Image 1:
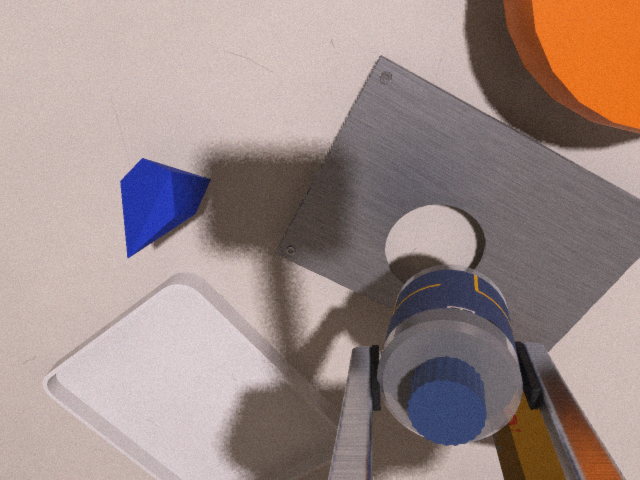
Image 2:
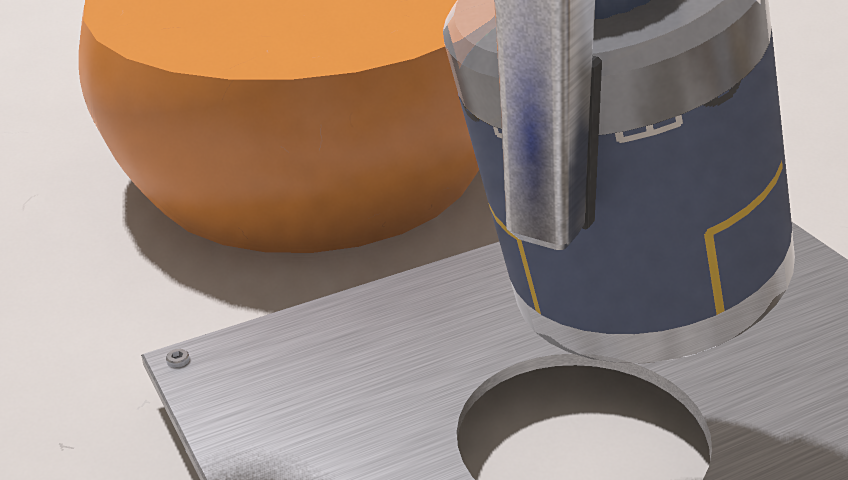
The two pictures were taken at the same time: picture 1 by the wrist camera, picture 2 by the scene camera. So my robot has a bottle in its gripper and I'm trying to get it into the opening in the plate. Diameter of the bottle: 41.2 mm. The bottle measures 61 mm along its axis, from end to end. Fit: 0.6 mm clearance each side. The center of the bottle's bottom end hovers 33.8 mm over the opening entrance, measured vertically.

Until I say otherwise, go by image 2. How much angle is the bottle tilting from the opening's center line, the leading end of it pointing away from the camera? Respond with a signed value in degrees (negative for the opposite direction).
5
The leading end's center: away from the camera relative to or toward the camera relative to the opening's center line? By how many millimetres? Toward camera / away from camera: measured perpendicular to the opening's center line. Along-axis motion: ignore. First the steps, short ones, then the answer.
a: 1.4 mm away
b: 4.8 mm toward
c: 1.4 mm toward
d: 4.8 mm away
Image 2: leading end at (652, 277), opening at (582, 433)
Image 1: leading end at (449, 313), opening at (435, 250)
Let g be the gap along the axis, d the offset away from image 2's camera, and s the offset to the right in image 2
s ≈ 9.1 mm
In image 2 it looks 23.8 mm out along the axis: 0.74 g + 0.67 d - 0.02 s = 23.8
In image 1 it looks 0.1 mm across the axis (right is positive): 0.99 d + 0.16 s = 0.1
Solving: g = 33.6 mm, d = -1.4 mm
So: c
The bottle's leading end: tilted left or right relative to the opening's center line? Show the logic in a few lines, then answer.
Leading end at (652, 277)
30 mm back along its center line: (620, 107)
If it were straight, that would be at (668, 97)
The difference has a component of 48.1 px left
At about 7.47 px/mm, that's 48.1 / 7.47 = 6.4 mm
Its back end leans asin(6.4 / 30) = 12° that way, so its leading end points right
So: right
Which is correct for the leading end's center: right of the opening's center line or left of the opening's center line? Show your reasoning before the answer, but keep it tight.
Leading end at (652, 277), opening at (582, 433)
Gap along the axis ≈ 33.8 mm
Pushed straight in, it lands at (637, 444)
Its miss has a component of 55.2 px right
Scale that way ≈ 6.09 px/mm
Offset = 55.2 / 6.09 = 9.1 mm
So: right
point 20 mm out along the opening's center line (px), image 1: (440, 274)
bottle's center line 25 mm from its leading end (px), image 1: (448, 347)
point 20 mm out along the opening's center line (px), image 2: (588, 339)
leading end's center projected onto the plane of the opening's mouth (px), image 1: (439, 267)
